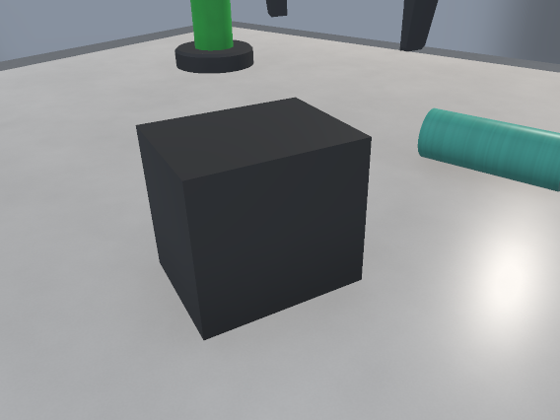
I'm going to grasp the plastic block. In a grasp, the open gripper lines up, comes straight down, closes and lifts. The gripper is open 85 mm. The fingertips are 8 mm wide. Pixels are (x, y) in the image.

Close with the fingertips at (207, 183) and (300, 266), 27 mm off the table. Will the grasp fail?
No
